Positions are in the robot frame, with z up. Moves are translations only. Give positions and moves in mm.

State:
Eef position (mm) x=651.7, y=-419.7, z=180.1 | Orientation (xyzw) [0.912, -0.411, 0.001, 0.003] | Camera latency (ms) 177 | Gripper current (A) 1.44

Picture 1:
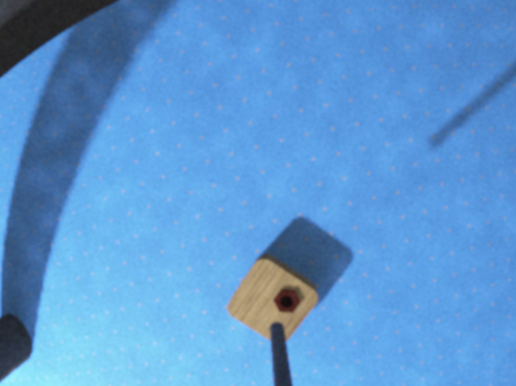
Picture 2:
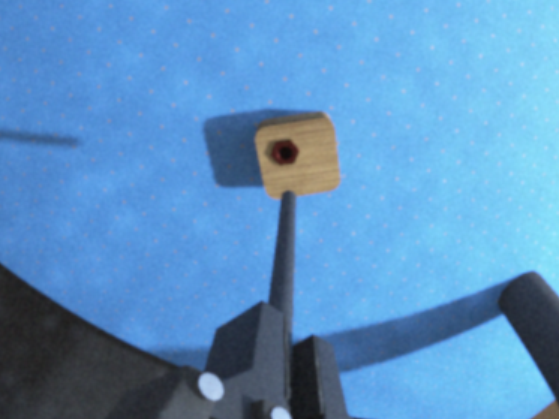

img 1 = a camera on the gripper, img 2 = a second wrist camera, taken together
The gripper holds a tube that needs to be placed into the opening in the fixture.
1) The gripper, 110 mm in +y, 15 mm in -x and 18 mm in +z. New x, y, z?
x=636.7, y=-309.7, z=198.1
